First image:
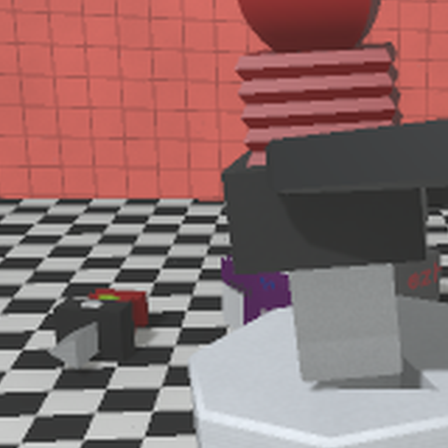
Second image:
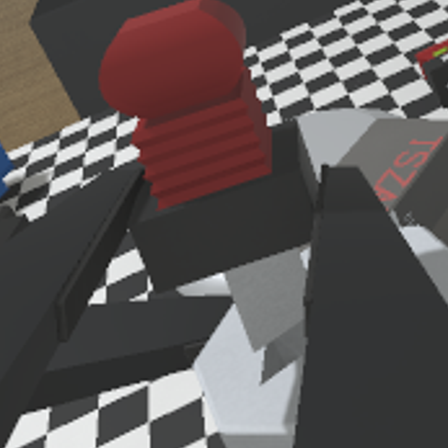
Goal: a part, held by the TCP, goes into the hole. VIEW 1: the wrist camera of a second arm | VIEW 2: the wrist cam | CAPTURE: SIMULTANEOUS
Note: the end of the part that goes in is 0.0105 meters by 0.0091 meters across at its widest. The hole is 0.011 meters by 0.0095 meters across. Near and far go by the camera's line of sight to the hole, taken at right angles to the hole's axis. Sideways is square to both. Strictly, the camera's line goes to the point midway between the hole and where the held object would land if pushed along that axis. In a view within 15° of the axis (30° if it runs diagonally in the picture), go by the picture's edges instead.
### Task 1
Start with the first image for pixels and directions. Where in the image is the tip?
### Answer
(354, 368)

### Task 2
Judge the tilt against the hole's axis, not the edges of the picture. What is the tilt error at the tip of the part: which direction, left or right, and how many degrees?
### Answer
Right, 2.7°

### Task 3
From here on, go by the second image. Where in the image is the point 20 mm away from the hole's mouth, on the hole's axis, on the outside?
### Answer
(227, 223)

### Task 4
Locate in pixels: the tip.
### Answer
(276, 323)

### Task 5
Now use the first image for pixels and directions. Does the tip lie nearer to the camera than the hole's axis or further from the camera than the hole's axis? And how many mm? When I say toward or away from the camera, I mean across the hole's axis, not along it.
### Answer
0 mm

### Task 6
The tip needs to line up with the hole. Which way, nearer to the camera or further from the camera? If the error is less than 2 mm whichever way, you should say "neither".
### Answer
neither

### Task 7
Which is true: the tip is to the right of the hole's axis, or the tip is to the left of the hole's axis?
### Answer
left

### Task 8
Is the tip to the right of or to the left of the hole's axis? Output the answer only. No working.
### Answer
left

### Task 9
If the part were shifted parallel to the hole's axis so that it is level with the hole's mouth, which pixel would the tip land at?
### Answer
(355, 381)

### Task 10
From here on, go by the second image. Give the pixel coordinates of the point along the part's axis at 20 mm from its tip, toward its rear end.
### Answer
(228, 193)

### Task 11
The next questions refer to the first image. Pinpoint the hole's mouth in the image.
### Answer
(391, 376)

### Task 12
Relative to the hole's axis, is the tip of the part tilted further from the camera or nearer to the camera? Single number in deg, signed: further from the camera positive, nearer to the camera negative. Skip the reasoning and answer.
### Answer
-3.7

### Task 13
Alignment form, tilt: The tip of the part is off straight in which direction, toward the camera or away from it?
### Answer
The tip is off straight by 3.7° toward the camera.

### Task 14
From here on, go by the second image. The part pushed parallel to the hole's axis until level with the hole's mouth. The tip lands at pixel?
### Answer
(280, 332)

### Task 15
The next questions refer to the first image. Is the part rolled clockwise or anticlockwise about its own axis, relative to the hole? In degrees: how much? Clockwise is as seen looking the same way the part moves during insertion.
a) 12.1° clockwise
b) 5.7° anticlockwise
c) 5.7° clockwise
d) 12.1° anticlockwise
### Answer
b

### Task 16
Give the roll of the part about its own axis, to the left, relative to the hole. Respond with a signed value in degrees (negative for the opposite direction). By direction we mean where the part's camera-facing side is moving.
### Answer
-5.7

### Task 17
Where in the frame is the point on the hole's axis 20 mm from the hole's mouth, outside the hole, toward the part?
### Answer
(384, 200)

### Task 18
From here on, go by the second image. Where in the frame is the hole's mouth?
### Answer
(286, 348)

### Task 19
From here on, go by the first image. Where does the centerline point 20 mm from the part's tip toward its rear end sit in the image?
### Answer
(335, 186)

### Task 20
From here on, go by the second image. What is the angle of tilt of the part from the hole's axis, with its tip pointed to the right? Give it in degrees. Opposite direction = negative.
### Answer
-4.1
